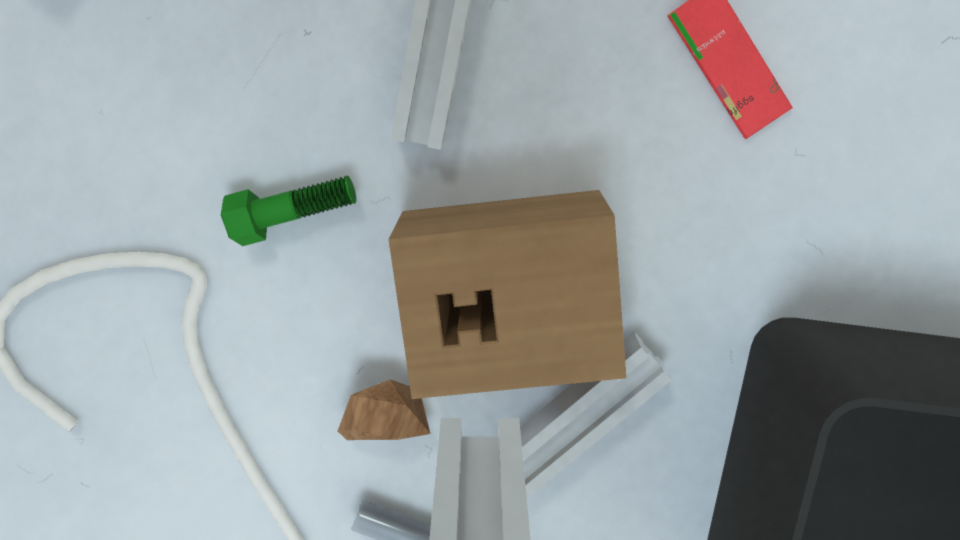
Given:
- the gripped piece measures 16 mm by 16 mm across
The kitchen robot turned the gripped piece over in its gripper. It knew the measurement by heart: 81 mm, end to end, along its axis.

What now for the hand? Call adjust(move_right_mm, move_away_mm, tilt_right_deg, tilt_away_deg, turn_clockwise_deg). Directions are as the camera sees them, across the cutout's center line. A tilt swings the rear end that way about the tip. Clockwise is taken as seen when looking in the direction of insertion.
adjust(-5.5, 0.9, -1, -1, -7)
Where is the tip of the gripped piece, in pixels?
(480, 452)
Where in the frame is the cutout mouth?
(467, 318)
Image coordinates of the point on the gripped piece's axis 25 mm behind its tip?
(480, 522)
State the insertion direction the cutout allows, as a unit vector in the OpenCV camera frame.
[0.02, -0.27, 0.96]
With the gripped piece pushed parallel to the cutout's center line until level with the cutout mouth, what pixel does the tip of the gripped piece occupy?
(485, 317)
